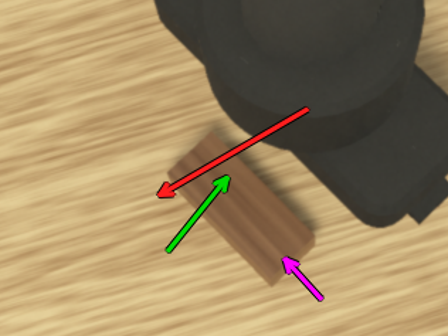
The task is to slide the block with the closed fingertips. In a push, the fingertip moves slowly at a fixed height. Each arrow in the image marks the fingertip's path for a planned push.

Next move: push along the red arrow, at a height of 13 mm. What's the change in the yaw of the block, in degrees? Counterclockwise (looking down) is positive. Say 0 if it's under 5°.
56

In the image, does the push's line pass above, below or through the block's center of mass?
Above it

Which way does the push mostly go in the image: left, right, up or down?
left

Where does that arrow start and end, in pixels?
From [306, 109] to [160, 194]
